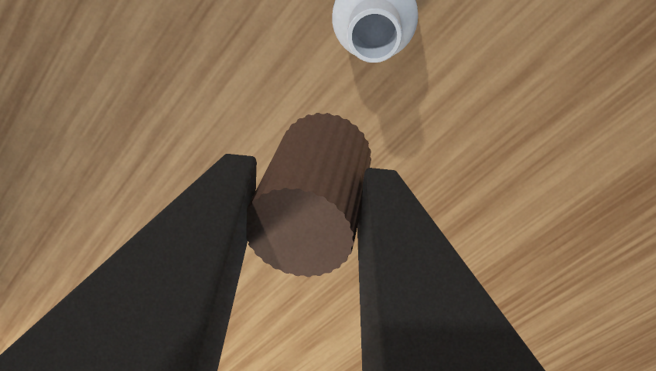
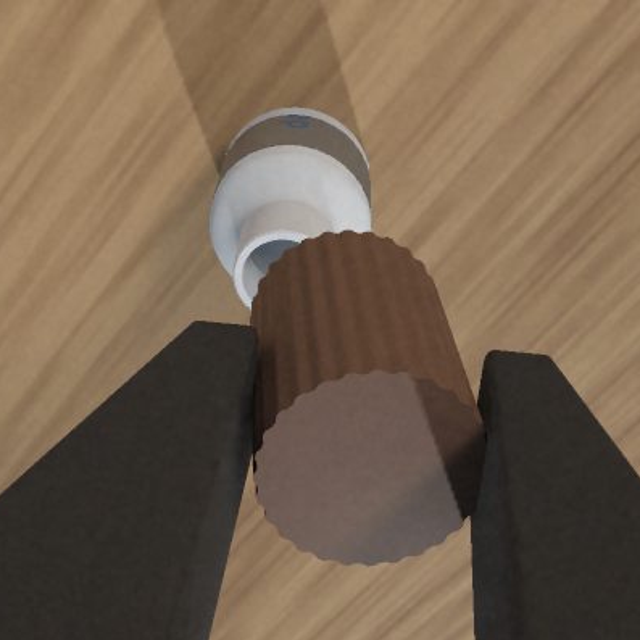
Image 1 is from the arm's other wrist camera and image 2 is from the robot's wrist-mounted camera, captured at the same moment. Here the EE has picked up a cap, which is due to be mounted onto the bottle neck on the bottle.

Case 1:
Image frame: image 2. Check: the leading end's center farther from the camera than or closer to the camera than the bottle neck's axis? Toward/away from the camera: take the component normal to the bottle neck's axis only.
closer
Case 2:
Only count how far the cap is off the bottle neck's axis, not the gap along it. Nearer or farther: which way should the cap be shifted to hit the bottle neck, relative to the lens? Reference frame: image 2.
Farther
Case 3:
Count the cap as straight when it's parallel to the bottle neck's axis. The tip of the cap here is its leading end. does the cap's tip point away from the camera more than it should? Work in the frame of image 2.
yes
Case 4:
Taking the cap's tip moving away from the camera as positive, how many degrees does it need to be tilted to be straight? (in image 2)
-2°
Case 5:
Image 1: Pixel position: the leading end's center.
[325, 154]
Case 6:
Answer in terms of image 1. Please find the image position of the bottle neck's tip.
[374, 36]
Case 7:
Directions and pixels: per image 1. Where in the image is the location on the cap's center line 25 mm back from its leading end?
[302, 221]
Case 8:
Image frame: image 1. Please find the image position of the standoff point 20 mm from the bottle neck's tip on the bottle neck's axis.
[373, 62]
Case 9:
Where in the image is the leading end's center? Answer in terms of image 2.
[346, 317]
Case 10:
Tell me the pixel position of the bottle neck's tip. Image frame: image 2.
[284, 278]
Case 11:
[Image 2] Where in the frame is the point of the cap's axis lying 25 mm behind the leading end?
[369, 448]
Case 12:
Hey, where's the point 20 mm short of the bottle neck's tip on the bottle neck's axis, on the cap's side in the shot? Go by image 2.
[274, 347]
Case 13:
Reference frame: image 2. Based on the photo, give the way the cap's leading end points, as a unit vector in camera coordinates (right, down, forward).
[-0.13, -0.52, 0.85]
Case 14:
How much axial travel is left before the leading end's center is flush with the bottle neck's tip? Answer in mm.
39.1 mm
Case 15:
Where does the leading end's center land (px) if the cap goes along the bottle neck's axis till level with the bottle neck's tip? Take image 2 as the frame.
[349, 182]
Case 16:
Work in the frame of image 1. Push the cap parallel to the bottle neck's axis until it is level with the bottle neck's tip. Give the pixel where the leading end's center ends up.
[337, 86]
